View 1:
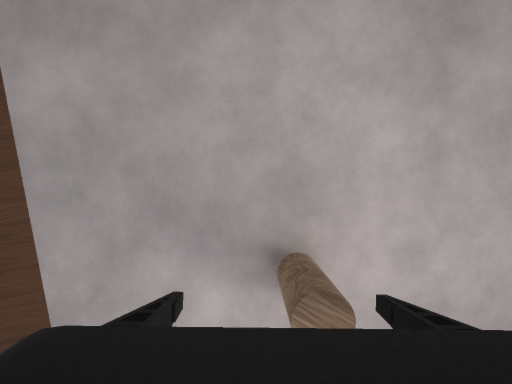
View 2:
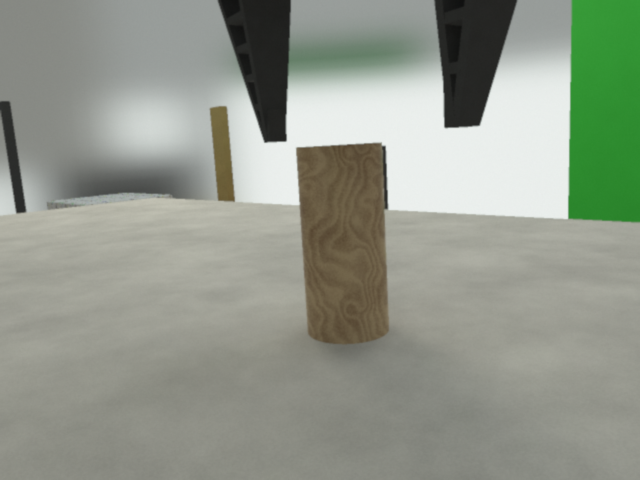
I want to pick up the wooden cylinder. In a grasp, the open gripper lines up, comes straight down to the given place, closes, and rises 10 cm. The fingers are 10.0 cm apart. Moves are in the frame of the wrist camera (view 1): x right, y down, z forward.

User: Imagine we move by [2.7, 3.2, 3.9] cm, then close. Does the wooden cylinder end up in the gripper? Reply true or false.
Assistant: false
